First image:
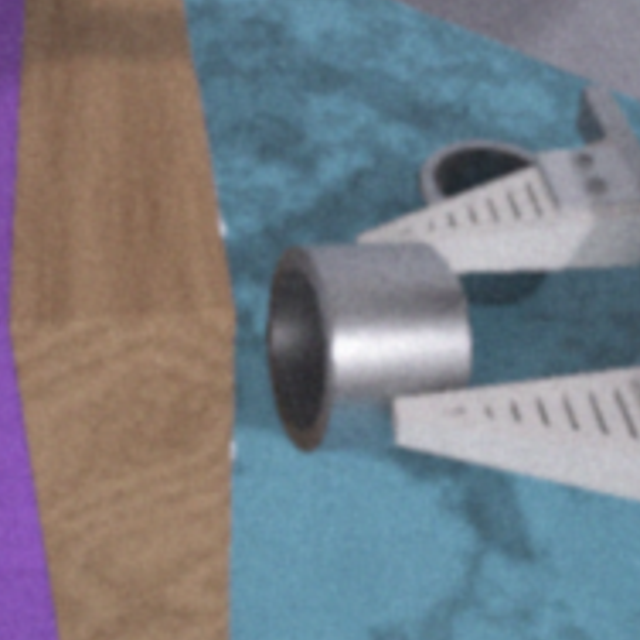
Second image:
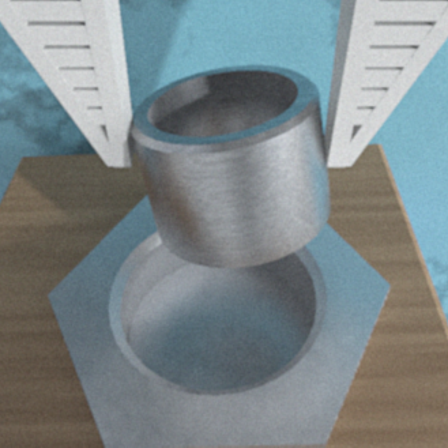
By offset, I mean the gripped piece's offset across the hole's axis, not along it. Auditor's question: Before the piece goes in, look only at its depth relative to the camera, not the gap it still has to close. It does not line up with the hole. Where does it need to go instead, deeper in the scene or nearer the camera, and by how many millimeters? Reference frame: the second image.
Nearer the camera, 8.5 mm
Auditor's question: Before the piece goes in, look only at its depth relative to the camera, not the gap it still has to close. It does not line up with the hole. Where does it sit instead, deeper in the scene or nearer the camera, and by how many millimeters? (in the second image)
Deeper in the scene, 8.5 mm
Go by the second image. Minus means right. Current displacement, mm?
-6.4 mm
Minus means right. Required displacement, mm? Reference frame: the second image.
6.4 mm
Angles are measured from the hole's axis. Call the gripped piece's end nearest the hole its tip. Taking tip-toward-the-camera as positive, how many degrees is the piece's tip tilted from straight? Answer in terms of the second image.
9 degrees
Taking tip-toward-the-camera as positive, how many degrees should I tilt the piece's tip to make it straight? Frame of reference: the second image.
-9 degrees
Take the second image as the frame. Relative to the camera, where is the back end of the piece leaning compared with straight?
Away from the camera
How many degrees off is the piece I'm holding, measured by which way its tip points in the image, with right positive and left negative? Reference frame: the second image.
6°
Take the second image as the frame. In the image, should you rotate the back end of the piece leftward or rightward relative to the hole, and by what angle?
Rightward, 6°
